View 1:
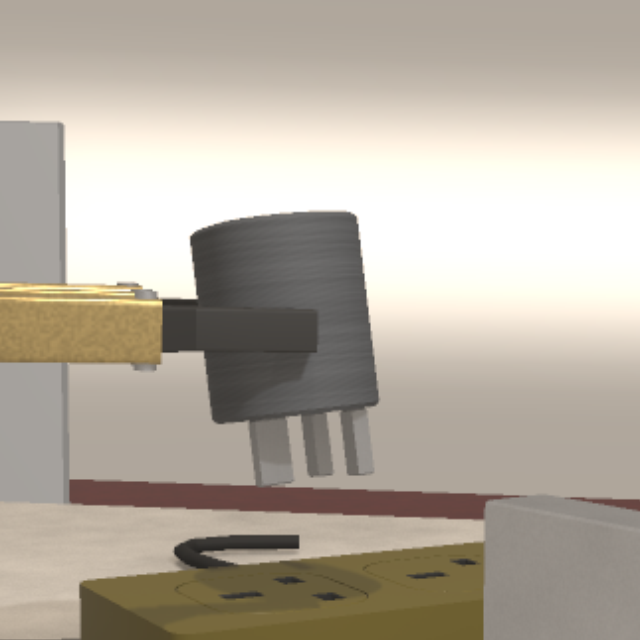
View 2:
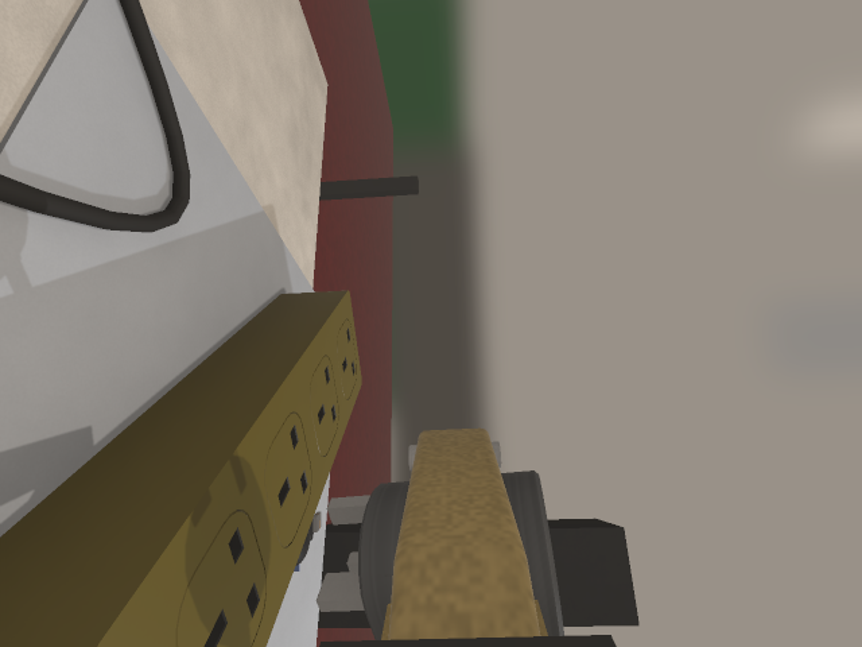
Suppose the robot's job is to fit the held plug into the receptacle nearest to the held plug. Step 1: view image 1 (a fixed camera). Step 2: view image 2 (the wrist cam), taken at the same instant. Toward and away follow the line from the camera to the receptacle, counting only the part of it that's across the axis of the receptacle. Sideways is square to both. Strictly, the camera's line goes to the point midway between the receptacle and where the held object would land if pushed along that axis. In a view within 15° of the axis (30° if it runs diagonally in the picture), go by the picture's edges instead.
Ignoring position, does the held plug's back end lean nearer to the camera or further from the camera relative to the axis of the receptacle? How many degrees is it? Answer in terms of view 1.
further, 5°

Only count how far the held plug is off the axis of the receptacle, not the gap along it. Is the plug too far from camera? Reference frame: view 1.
Yes

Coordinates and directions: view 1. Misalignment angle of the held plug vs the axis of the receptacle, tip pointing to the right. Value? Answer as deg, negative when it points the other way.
+7

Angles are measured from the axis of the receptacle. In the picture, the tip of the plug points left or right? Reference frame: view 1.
right

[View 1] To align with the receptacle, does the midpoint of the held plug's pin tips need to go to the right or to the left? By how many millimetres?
left, 7.7 mm
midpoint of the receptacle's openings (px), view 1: [271, 592]
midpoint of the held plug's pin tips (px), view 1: [304, 480]
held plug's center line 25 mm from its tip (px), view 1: [291, 376]
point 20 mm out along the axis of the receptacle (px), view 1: [271, 508]
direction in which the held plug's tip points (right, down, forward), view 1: [0.11, 0.99, 0.04]
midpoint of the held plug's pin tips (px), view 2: [331, 567]
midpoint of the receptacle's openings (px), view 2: [229, 605]
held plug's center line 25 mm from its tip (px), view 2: [416, 562]
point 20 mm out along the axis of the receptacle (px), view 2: [302, 605]
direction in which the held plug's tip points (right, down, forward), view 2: [-0.98, 0.14, 0.17]
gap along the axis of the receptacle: 25.6 mm
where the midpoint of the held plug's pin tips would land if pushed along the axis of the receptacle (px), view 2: [243, 568]
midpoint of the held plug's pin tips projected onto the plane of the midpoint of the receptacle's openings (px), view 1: [304, 586]
